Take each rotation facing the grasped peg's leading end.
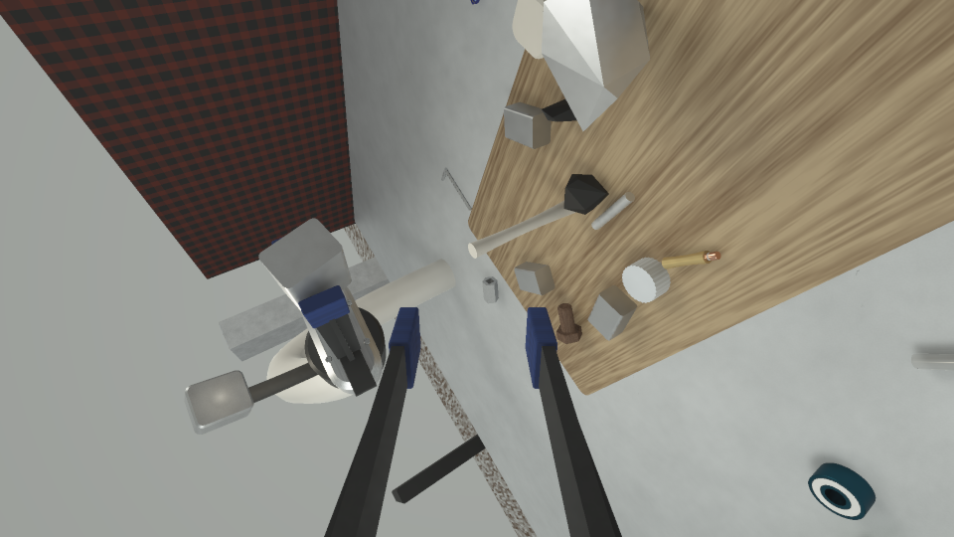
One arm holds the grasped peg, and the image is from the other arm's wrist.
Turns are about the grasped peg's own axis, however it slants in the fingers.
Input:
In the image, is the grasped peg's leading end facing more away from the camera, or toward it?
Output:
Toward
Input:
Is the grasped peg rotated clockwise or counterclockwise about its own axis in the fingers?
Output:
Counterclockwise
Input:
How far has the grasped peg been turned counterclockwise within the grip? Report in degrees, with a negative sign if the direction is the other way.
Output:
15.7
